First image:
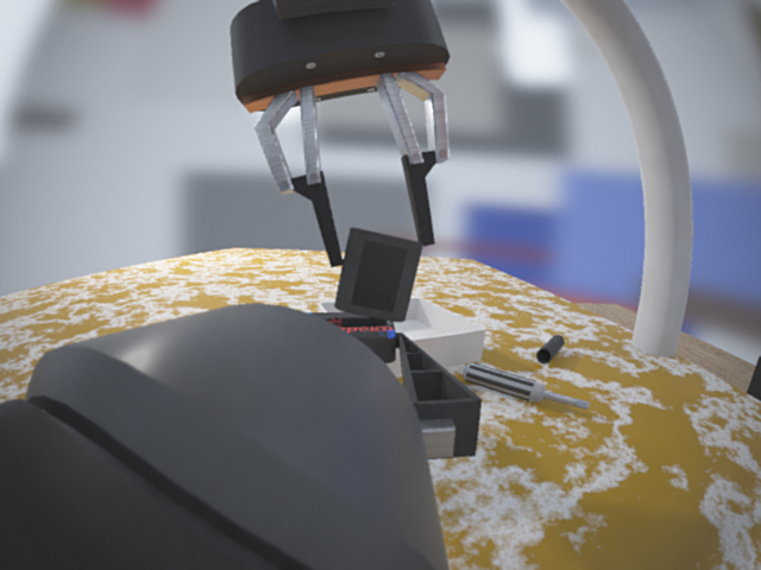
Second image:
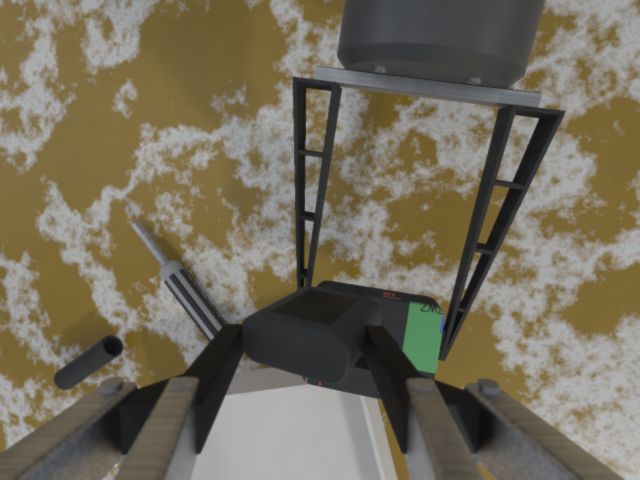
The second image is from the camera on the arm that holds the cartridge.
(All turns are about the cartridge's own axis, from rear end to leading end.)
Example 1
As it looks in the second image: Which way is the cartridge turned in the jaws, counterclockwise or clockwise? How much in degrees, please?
3.5 deg clockwise
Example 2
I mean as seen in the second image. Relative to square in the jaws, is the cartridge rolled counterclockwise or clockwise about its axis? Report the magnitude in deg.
3.5 deg clockwise
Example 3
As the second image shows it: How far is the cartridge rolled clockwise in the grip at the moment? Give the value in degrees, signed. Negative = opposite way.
3.5
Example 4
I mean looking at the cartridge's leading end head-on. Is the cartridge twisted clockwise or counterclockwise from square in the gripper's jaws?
counterclockwise
